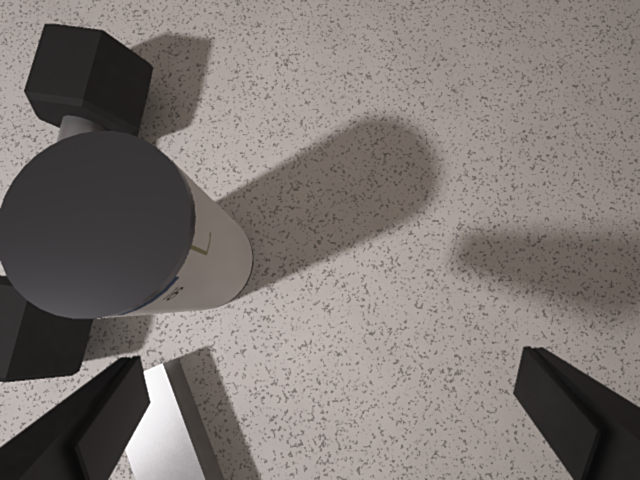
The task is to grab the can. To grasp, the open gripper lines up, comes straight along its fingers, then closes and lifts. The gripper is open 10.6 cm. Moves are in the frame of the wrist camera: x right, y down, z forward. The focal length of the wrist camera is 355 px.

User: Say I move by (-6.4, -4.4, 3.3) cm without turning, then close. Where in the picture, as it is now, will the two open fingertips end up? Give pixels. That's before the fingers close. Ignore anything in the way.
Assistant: (21, 227) and (301, 221)

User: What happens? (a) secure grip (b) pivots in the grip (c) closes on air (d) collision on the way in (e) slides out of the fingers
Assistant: a

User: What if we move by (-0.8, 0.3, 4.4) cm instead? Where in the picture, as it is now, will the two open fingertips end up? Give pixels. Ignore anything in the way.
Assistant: (179, 343) and (438, 337)

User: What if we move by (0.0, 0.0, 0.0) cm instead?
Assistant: (147, 378) and (516, 369)

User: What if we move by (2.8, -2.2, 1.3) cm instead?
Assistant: (252, 295) and (579, 288)
